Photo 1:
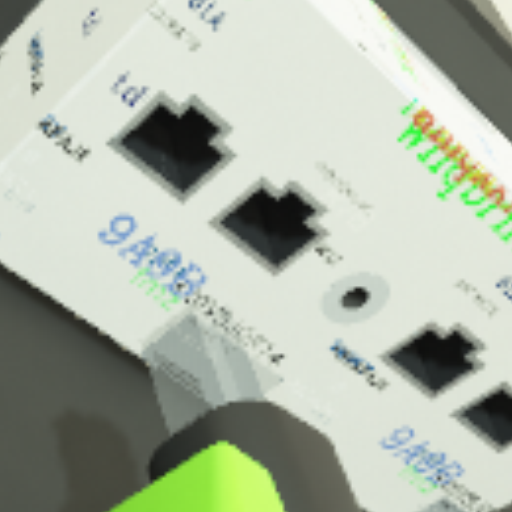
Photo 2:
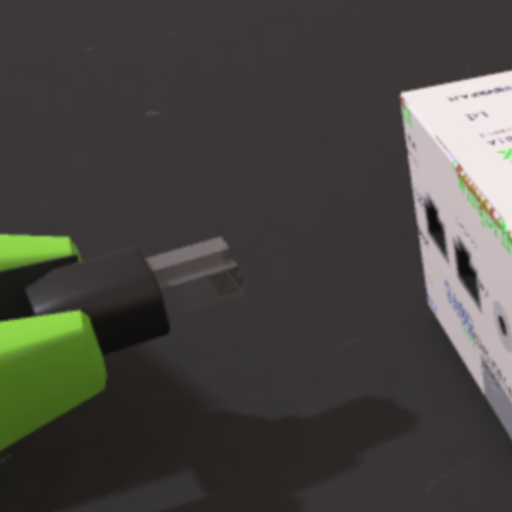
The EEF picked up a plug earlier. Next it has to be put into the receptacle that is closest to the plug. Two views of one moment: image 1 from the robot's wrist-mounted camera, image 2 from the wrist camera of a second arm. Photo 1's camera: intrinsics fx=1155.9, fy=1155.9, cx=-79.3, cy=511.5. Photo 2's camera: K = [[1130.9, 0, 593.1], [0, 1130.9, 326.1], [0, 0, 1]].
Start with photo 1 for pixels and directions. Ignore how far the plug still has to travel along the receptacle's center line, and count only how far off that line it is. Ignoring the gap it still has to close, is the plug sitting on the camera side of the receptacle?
Yes
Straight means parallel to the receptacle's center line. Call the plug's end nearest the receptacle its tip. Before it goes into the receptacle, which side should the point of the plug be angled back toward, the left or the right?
It should be angled back toward the right.
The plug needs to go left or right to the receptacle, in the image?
Right
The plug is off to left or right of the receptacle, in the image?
Left
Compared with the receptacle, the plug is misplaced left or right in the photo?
Left
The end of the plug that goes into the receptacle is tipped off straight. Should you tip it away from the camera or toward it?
away
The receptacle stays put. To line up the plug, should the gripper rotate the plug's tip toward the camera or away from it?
Rotate the tip 7° away from the camera.
